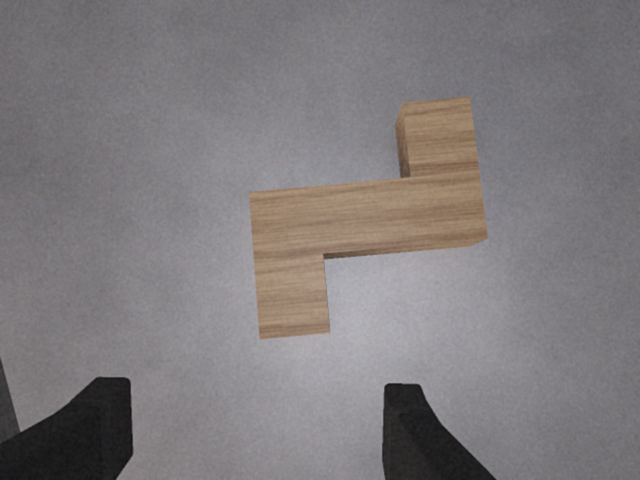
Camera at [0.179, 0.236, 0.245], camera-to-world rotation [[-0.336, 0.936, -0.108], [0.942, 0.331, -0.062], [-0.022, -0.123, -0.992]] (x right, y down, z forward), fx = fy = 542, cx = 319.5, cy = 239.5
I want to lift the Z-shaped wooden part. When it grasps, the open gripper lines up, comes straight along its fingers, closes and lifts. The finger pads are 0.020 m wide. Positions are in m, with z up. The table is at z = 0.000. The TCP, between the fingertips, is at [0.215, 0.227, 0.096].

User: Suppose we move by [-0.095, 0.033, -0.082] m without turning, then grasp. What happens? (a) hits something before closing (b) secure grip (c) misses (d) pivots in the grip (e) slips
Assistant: a

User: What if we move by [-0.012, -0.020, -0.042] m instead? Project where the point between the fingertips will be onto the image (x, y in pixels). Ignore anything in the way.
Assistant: [230, 341]

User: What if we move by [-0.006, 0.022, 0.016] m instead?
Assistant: [343, 442]
